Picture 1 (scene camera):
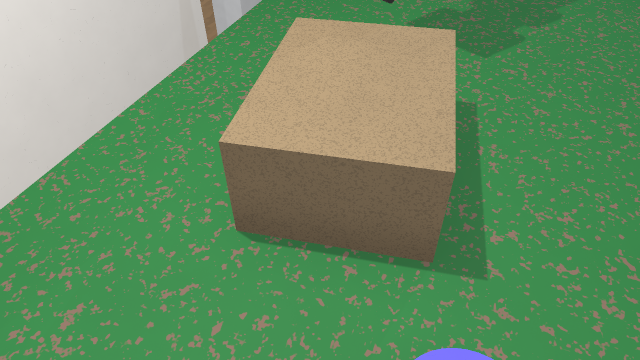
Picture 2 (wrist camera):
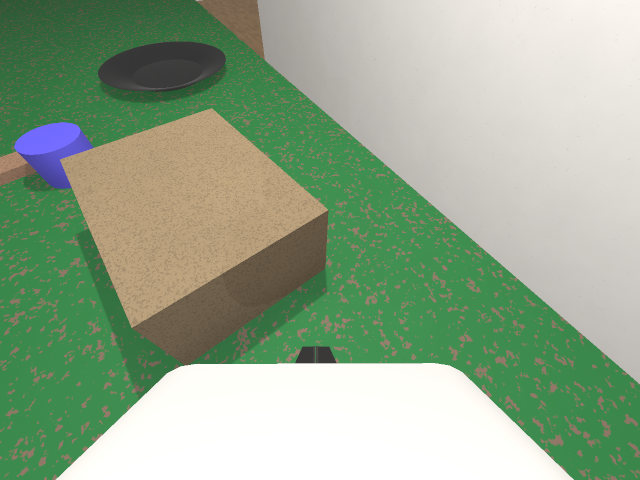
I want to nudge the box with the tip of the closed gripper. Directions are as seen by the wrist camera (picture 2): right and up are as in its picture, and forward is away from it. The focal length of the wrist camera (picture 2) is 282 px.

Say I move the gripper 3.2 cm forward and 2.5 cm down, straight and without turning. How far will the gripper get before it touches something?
All the way

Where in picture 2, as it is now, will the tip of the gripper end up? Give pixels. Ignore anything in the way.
(315, 375)

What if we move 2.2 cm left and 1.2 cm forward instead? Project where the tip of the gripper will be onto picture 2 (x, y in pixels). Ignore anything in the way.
(275, 347)

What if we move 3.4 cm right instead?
(385, 356)

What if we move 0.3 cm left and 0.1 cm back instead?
(309, 357)

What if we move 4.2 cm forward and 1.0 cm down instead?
(316, 345)

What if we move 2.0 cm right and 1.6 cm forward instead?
(352, 344)

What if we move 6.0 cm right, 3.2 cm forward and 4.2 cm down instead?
(415, 403)

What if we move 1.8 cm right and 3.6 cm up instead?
(353, 282)
